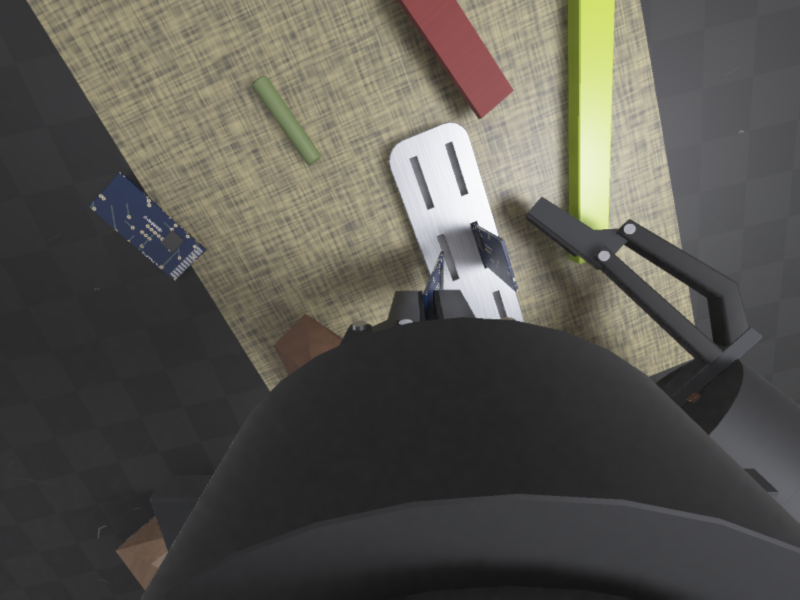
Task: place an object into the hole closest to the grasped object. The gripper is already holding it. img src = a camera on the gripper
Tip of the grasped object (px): [442, 273]
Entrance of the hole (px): [448, 258]
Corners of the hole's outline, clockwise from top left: [437, 236], [443, 234], [459, 278], [452, 281]
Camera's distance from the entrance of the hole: 21.2 cm
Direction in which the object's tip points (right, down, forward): [0.22, -0.42, 0.88]
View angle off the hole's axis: 17.3 deg
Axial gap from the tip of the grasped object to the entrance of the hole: 13.0 mm
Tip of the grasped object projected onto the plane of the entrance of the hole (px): [438, 267]
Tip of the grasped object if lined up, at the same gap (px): [453, 264]

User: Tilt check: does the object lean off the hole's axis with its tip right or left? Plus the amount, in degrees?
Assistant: Right, 17.4 deg

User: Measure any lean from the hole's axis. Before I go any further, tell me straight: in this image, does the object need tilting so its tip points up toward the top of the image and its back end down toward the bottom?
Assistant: No

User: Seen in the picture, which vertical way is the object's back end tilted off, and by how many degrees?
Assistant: Down, 6.5°

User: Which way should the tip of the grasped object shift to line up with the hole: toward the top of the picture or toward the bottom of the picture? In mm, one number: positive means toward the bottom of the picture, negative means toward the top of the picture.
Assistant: -4.9

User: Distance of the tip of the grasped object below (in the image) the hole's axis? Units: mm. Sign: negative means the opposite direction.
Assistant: 4.9

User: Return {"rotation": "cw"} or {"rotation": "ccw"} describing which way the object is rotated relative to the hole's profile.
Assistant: {"rotation": "cw"}

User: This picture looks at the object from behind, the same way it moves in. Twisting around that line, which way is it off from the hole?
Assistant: Clockwise.
